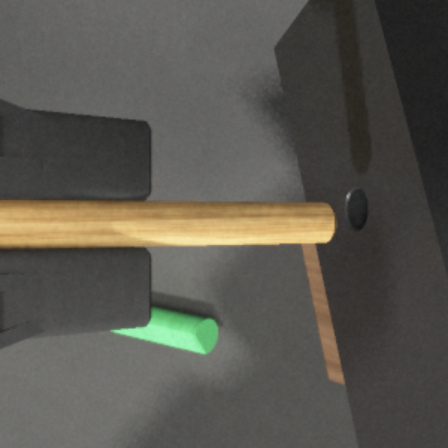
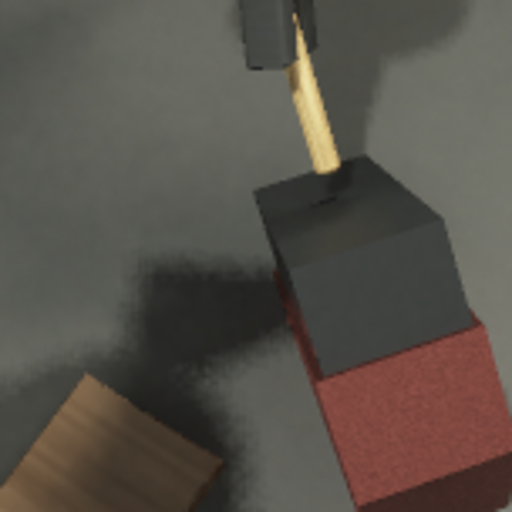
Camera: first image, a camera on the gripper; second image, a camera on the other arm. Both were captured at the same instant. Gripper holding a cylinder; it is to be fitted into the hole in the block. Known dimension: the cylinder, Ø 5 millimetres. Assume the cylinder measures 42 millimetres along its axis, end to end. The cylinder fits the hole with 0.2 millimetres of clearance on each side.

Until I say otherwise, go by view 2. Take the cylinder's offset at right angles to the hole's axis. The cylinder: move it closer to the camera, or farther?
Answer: Farther
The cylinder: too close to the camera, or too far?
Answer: Too close
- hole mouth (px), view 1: (356, 209)
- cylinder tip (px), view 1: (329, 222)
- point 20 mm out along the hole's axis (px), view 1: (212, 207)
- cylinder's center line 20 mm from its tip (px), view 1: (174, 223)
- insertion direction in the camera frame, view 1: [0.82, 0.00, 0.58]
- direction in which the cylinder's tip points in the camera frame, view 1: [0.81, 0.00, 0.58]
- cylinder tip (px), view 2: (329, 171)
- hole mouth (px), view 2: (323, 201)
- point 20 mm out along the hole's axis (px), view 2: (294, 105)
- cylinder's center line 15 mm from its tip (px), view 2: (307, 99)
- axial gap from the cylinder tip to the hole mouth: 0.0060 m
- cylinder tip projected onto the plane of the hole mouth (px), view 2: (337, 200)
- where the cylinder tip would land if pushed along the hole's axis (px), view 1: (369, 222)
